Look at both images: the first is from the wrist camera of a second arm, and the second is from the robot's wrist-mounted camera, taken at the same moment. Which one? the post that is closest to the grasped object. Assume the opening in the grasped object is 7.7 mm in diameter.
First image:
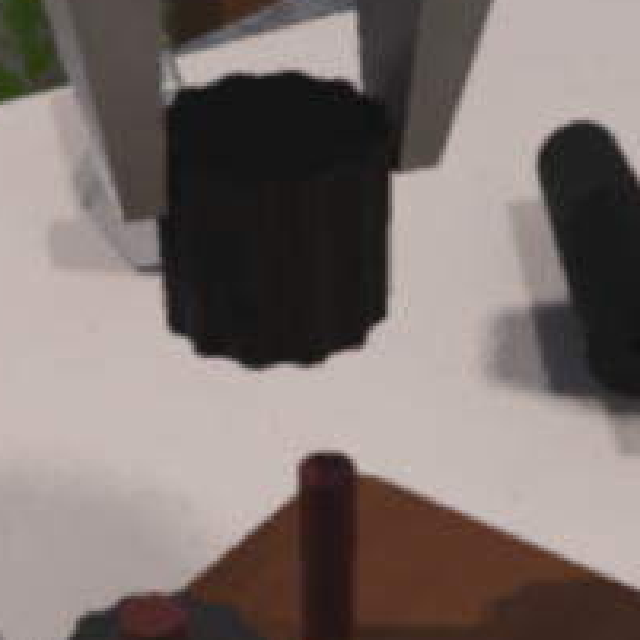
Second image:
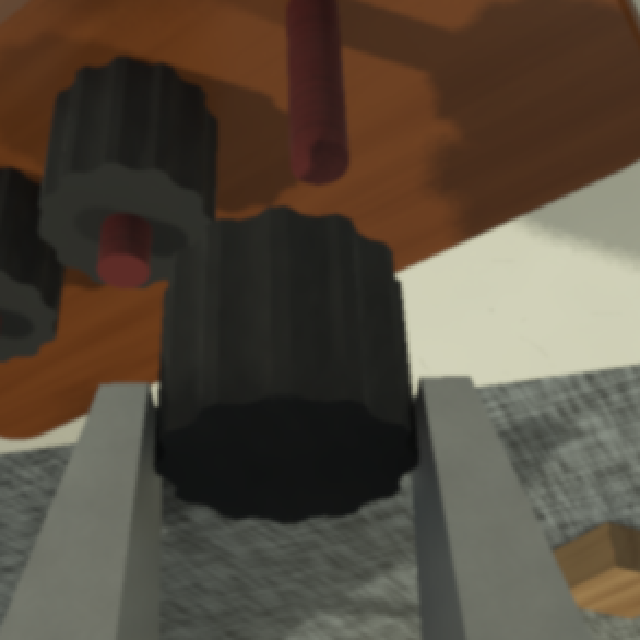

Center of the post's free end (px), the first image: (326, 468)
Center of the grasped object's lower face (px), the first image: (276, 306)
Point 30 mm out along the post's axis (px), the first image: (324, 254)
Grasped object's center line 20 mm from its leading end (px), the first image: (270, 143)
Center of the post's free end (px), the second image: (319, 163)
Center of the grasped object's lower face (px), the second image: (282, 291)
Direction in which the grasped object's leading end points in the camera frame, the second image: [0.00, -0.86, 0.51]
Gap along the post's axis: 22.7 mm
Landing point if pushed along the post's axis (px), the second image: (279, 147)
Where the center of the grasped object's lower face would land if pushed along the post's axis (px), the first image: (282, 464)
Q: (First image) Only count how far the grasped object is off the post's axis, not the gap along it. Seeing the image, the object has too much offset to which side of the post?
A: The left
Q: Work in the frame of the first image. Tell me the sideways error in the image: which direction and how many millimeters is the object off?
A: Left, 5.6 mm
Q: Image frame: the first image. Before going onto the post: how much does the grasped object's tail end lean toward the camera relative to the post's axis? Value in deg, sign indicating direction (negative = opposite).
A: 0
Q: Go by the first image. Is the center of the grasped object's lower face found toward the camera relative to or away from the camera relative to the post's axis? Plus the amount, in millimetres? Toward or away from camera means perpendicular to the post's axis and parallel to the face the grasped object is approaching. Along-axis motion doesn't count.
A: Away, 1.1 mm
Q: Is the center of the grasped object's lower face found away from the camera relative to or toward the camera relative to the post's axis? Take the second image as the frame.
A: Toward
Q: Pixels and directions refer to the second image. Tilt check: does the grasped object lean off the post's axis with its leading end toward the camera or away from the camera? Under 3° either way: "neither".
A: neither
